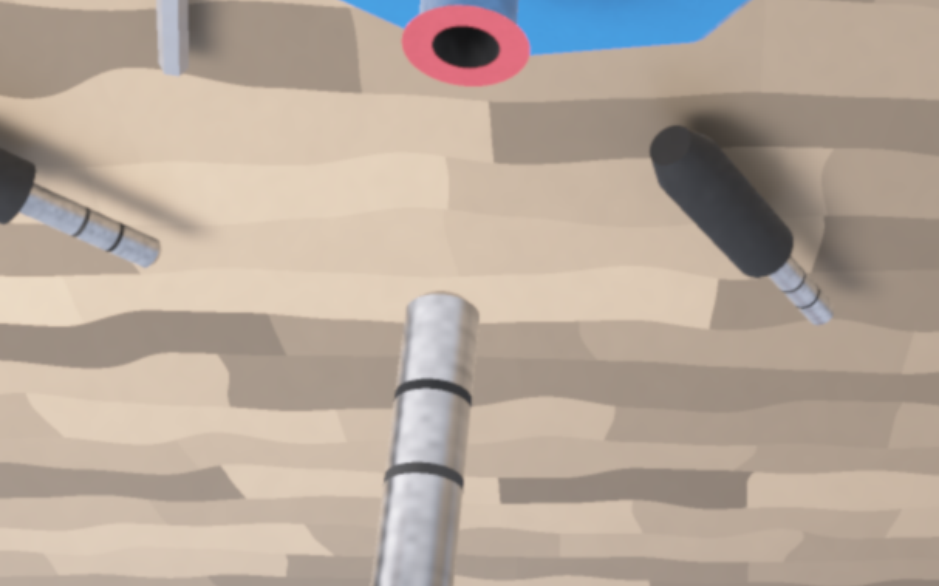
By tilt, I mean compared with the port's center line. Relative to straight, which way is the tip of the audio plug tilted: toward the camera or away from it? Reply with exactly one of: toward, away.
away
